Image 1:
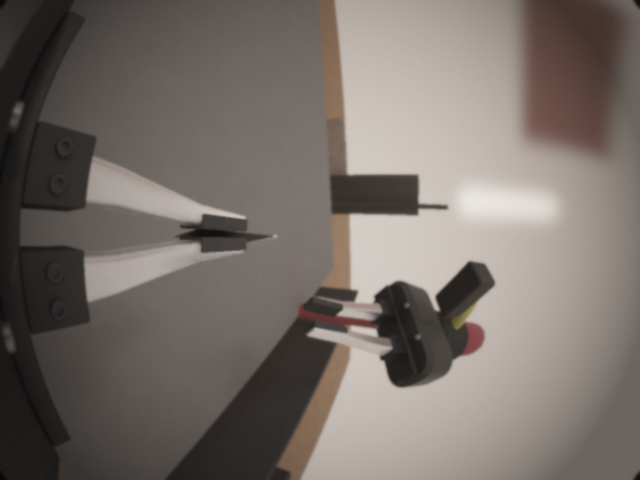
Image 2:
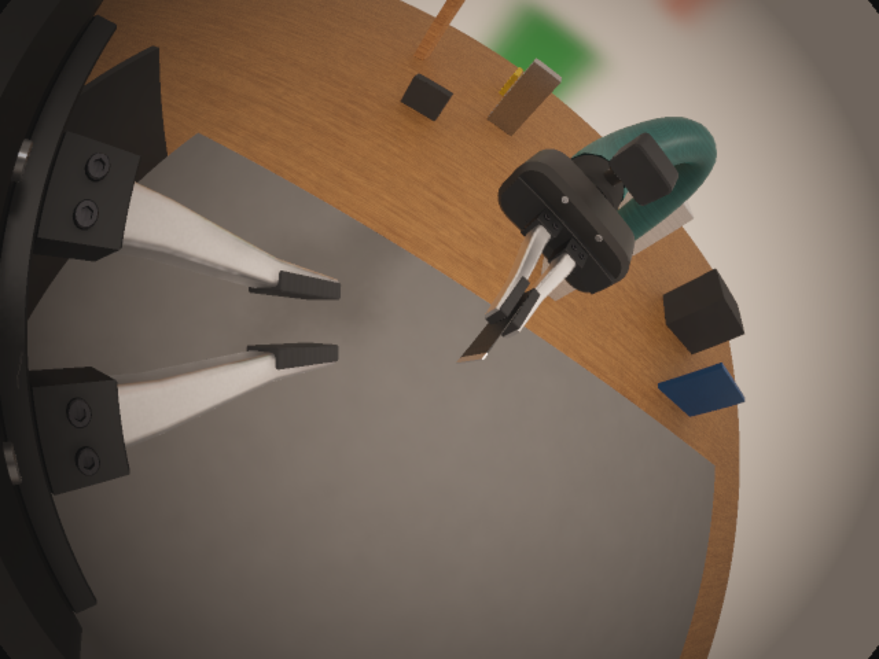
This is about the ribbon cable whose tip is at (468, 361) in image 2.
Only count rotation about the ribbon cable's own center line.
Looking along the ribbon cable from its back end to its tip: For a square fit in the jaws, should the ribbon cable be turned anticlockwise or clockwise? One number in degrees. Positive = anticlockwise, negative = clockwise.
-13
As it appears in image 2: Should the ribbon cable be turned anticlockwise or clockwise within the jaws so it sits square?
Anticlockwise
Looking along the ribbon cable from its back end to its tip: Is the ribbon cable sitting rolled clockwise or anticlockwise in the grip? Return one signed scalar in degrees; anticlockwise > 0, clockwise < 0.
13
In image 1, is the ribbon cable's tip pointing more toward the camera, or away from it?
Away
